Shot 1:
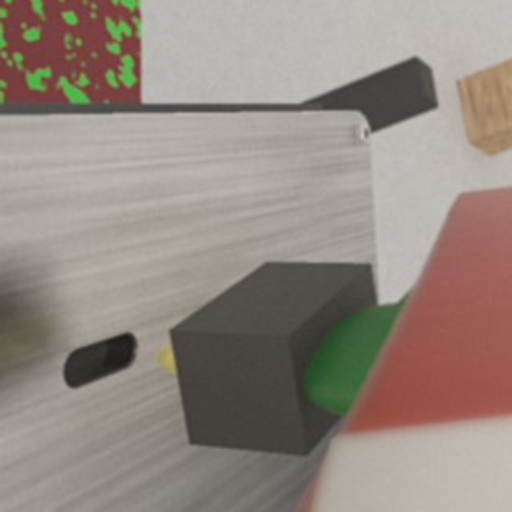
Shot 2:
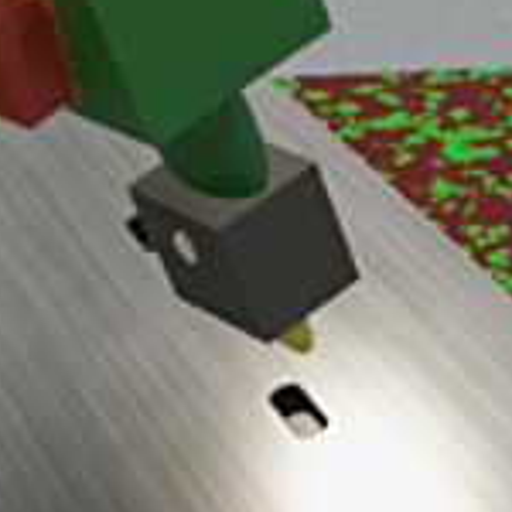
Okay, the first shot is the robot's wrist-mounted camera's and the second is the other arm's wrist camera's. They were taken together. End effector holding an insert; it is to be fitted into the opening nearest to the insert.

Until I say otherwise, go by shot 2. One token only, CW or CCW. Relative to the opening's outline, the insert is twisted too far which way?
CCW
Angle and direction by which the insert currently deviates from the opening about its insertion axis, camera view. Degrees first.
13° counterclockwise
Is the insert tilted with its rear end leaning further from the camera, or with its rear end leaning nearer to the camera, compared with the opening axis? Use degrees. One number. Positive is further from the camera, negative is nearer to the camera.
1
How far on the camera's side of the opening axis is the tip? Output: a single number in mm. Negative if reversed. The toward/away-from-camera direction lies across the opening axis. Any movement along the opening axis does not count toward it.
1.4
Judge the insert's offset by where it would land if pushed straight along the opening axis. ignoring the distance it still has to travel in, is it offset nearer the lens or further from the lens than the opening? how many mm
nearer the lens, 1.4 mm
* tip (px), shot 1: (179,343)
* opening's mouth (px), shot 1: (102,359)
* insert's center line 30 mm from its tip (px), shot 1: (362,353)
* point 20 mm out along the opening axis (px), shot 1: (218,361)
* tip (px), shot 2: (289,341)
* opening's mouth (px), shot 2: (298,410)
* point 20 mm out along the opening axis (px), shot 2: (254,296)
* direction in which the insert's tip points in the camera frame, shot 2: [0.30, 0.67, 0.68]
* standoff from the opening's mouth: 12.2 mm
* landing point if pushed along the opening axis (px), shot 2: (315,410)
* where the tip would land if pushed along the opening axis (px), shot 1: (110,342)
